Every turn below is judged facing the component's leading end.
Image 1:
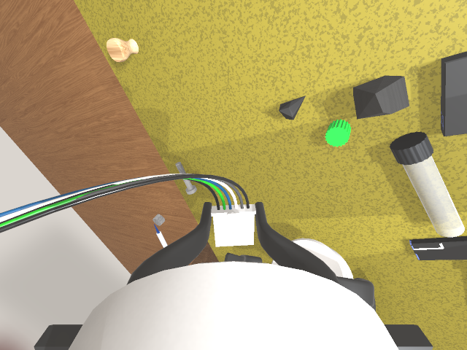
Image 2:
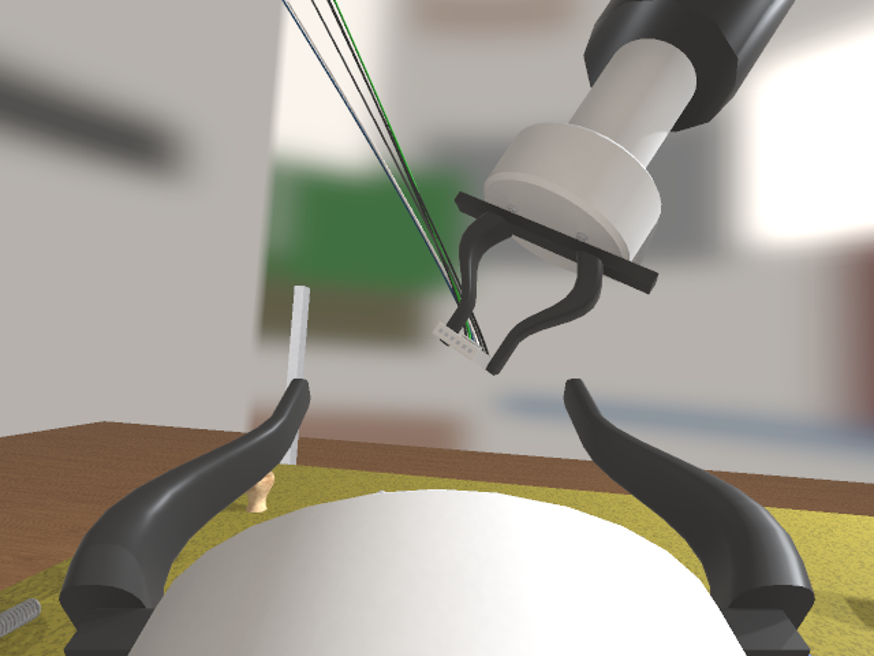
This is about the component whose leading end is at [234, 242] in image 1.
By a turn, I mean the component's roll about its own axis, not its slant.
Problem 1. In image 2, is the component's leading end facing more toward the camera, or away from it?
toward
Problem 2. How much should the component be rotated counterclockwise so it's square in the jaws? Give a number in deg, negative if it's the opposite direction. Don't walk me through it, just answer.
+2
